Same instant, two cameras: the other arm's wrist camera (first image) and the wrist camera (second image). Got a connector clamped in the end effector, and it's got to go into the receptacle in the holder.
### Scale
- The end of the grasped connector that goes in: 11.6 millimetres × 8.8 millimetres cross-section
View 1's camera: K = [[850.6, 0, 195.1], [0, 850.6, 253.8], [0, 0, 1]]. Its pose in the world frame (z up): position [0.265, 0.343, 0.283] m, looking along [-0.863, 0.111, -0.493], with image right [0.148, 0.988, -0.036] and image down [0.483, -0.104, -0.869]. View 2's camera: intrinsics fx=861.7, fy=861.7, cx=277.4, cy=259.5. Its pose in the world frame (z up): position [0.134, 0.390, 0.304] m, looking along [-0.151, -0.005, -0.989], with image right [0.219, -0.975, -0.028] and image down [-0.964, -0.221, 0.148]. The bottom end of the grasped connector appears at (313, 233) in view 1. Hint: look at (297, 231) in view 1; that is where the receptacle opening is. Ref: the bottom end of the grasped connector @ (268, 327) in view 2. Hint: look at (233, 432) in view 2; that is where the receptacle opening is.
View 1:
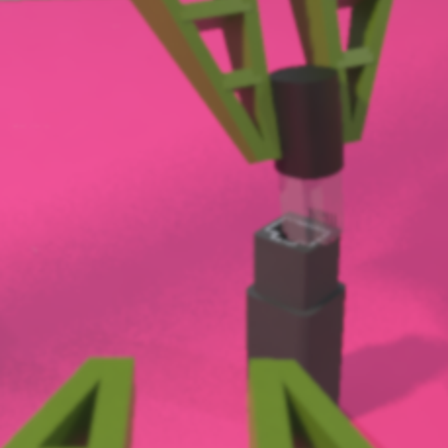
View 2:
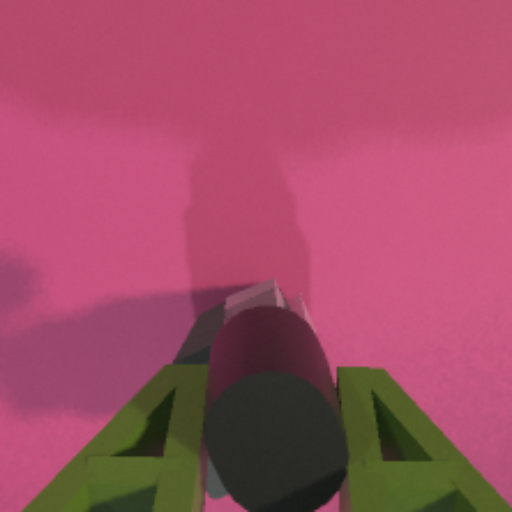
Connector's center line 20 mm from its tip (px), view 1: (307, 145)
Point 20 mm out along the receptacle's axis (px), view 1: (299, 153)
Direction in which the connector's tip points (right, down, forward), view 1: [0.12, 0.89, 0.44]
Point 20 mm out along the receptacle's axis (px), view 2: (220, 490)
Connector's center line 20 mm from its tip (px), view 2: (272, 384)
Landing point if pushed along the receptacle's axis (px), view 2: (270, 312)
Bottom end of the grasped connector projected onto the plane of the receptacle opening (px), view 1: (312, 269)

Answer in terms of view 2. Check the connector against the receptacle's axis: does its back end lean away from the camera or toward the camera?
Away

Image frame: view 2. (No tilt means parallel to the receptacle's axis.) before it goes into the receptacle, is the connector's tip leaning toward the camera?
yes

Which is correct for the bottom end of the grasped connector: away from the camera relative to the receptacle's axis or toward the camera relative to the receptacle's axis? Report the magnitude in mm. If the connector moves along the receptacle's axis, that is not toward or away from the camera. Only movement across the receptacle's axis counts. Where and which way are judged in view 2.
Toward, 18.1 mm

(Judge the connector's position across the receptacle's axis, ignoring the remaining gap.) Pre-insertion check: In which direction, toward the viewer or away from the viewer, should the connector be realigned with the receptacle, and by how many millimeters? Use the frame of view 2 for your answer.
Away from the viewer, 18.1 mm

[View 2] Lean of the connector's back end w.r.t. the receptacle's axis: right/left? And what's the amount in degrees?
Right, 4.4°

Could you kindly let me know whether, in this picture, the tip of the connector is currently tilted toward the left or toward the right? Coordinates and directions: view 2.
The tip is tilted toward the left.
